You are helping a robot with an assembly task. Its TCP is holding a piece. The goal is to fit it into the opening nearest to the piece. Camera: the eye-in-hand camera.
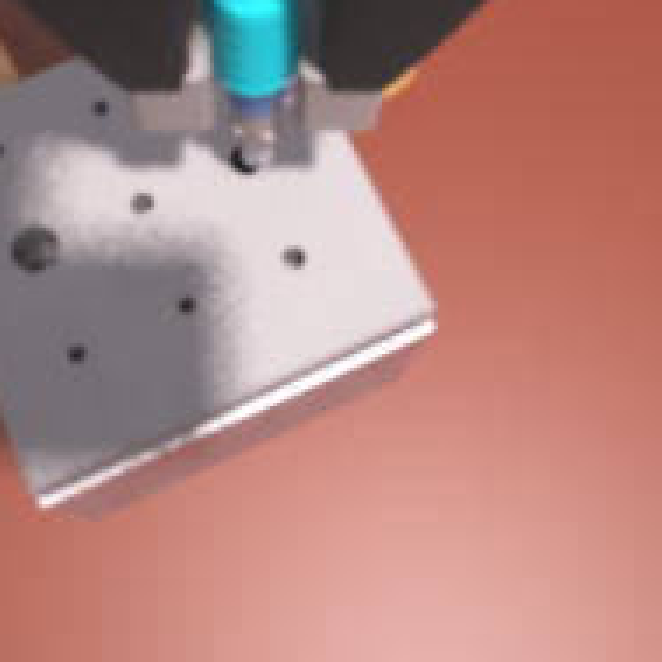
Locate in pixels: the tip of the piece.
(257, 153)

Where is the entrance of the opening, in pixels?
(246, 159)

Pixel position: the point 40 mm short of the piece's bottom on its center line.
(254, 39)

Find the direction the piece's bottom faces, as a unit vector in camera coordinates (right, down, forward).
[0.00, 0.31, 0.95]

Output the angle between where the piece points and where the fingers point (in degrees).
0°

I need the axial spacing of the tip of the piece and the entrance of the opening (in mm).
10 mm

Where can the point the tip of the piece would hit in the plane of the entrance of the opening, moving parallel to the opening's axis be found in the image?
(258, 174)

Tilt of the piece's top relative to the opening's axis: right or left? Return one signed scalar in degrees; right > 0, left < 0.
0

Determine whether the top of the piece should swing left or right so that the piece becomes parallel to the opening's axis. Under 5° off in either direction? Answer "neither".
neither

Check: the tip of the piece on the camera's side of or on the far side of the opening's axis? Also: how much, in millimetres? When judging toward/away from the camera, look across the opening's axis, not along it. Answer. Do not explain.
Camera's side, 3 mm

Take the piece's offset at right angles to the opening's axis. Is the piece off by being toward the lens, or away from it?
Toward the lens, 3 mm.

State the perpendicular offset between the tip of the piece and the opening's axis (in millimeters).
3 mm
